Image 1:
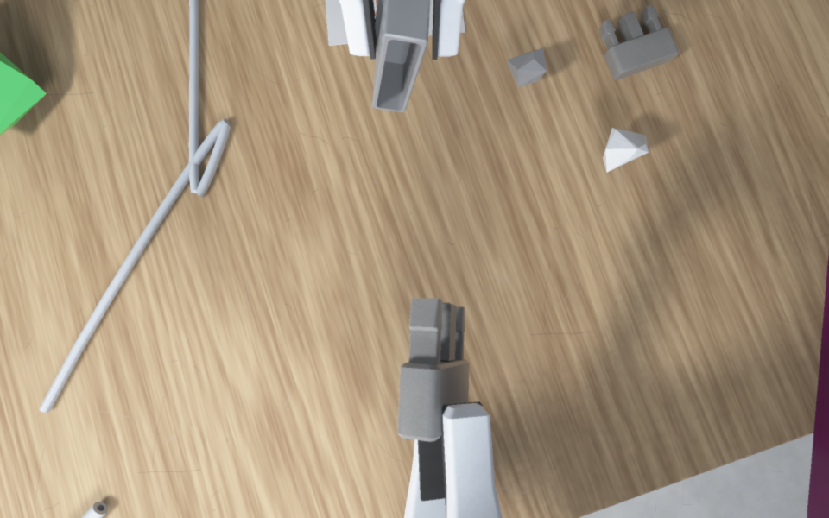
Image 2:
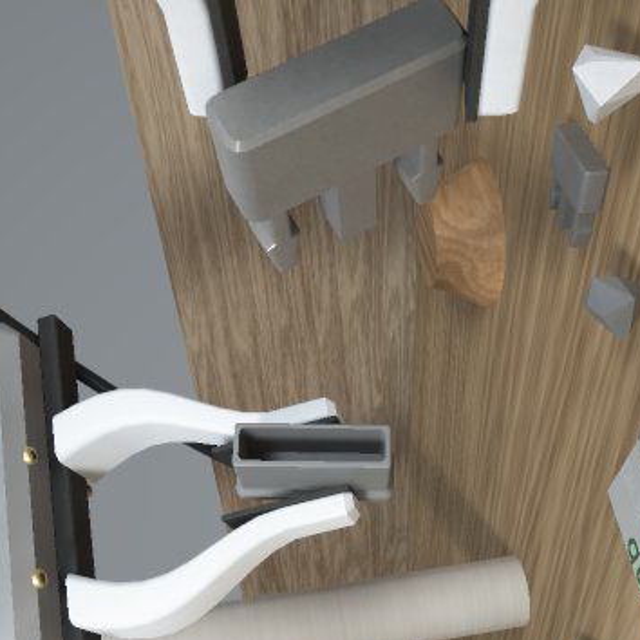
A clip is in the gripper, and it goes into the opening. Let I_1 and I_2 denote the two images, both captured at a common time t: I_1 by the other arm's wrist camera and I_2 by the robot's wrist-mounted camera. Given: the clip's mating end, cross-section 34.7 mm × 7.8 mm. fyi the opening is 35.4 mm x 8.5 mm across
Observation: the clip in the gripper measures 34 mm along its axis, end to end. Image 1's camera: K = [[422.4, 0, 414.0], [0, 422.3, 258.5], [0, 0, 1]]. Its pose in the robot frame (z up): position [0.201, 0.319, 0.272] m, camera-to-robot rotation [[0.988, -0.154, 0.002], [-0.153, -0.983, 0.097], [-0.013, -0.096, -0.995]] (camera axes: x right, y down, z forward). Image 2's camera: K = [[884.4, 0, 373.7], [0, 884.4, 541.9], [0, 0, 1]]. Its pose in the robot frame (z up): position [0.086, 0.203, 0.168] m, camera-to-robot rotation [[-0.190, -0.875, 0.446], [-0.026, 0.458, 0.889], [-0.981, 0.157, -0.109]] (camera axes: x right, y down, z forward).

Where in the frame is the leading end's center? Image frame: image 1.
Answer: (440, 303)
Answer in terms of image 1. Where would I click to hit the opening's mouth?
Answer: (396, 80)
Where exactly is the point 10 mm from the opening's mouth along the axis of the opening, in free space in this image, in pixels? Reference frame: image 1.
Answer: (393, 112)
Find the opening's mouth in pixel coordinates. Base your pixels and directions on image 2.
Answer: (312, 444)
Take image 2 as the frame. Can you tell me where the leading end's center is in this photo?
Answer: (348, 218)
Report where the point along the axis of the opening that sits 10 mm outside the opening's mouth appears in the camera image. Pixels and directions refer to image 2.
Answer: (310, 428)
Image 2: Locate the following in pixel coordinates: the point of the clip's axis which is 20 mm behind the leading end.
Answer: (342, 139)
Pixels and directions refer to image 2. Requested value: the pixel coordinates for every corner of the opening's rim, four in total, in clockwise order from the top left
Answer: (239, 427), (385, 429), (385, 462), (237, 460)
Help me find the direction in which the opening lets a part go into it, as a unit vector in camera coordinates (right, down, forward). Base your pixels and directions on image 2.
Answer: [-0.02, 0.26, 0.97]
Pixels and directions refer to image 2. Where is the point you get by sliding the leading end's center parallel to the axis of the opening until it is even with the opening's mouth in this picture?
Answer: (350, 374)
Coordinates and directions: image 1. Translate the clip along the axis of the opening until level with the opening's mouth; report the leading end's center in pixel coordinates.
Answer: (450, 104)
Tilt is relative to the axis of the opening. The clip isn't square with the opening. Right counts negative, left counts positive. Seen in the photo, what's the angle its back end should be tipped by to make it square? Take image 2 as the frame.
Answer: -2.4°
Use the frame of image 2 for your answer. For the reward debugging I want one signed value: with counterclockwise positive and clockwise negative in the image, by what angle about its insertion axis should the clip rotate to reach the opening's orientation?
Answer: -29.3°
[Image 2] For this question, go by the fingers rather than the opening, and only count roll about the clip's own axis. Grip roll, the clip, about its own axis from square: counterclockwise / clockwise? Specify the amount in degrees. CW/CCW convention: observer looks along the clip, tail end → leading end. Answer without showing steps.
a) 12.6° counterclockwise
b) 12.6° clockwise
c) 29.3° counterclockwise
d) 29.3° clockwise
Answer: c
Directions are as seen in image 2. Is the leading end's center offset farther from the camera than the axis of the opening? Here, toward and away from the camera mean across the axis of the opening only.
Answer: Yes
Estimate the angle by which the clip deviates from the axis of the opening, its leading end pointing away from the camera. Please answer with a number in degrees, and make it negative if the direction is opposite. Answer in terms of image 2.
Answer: -0.6
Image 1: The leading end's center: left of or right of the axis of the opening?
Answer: Right
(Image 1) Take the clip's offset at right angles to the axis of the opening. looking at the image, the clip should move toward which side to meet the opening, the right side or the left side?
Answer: the left side
